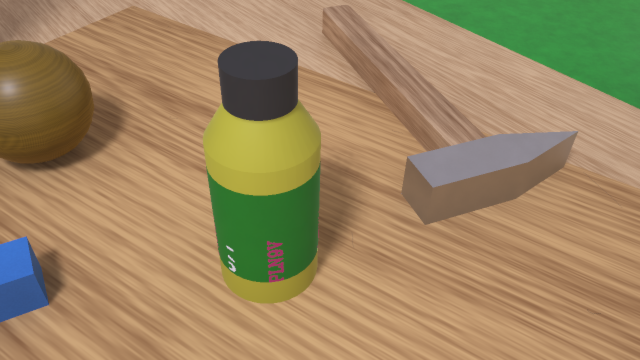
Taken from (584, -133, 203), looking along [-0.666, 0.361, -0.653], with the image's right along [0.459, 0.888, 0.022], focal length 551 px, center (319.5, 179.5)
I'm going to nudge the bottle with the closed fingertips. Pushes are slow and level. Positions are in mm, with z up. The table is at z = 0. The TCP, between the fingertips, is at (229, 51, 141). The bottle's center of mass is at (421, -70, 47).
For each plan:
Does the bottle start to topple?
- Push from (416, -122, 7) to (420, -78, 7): No
